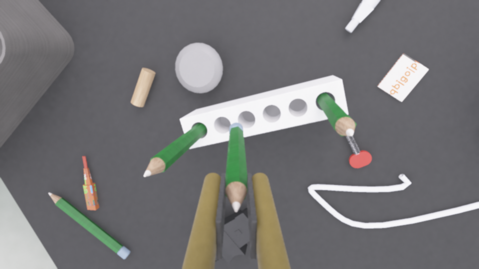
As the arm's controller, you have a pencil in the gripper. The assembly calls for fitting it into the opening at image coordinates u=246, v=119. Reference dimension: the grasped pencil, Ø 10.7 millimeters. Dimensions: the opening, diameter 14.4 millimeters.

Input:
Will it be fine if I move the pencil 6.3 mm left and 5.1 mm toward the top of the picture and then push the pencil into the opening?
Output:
Not yet. That move goes the wrong way. Tilt the pencil's back end 10° left, pivoting on its leading end. Shift the pencil 6.3 mm right and 5.1 mm toward the top of the picture. Then push it straight in.
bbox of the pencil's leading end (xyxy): [230, 123, 241, 134]
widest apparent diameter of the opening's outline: 18 px
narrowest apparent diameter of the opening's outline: 17 px
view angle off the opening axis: 15°
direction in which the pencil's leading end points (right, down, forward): [0.00, -0.28, 0.96]
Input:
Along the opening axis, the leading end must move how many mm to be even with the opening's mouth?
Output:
Hard to tell when looking along the axis: roughly 0 to 14 mm. A look from the side would help.
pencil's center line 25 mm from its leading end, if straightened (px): (229, 137)
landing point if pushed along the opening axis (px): (238, 125)
